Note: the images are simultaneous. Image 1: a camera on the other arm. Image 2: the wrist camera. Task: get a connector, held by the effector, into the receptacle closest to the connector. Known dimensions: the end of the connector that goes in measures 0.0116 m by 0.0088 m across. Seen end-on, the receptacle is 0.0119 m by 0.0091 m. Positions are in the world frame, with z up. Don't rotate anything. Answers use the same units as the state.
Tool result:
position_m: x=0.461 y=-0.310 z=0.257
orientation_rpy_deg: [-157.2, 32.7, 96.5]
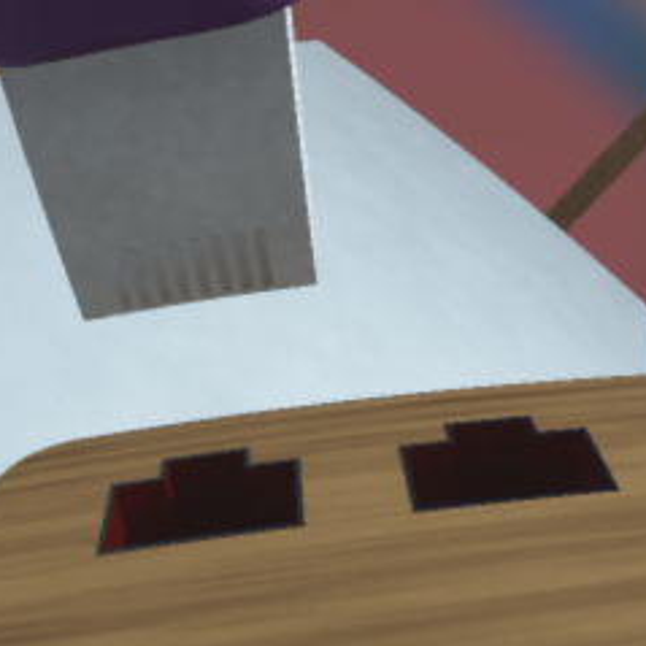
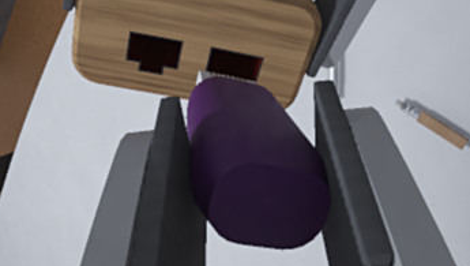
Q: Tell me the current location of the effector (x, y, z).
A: x=0.461 y=-0.310 z=0.257
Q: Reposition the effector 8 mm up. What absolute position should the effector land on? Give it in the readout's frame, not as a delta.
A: x=0.461 y=-0.310 z=0.265
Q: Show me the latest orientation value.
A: [-157.2, 32.7, 96.5]
